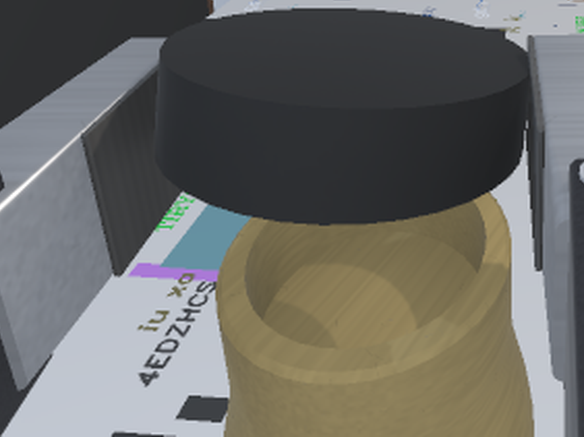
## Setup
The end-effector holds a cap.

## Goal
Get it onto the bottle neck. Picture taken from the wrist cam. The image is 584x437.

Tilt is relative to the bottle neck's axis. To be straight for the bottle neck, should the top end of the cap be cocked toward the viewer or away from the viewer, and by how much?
Toward the viewer, 10°
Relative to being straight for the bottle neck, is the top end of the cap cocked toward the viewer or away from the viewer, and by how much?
Away from the viewer, 10°
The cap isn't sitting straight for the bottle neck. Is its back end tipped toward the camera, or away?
Away
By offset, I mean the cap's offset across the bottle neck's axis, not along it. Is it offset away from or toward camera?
Toward
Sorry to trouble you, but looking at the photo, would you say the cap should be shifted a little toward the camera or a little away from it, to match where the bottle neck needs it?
away
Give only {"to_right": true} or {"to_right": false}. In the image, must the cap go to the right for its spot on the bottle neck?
{"to_right": true}
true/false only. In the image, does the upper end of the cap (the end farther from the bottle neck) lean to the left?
false
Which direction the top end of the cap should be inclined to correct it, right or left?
It should be inclined to the left.
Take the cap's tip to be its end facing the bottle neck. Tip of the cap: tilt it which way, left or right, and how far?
9° to the right
